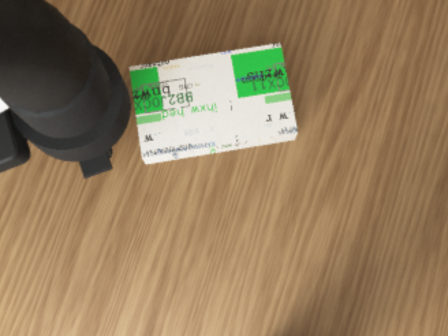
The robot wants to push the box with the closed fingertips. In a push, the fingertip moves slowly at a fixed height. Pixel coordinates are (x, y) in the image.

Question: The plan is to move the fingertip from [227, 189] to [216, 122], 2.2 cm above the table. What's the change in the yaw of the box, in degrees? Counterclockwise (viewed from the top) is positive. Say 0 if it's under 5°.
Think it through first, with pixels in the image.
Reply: In the image, it goes mostly up.
The center of mass is at [213, 103].
The push's line passes through the center of mass.
Pushing up, through the center of mass, slides it with almost no turn.
Answer: 0
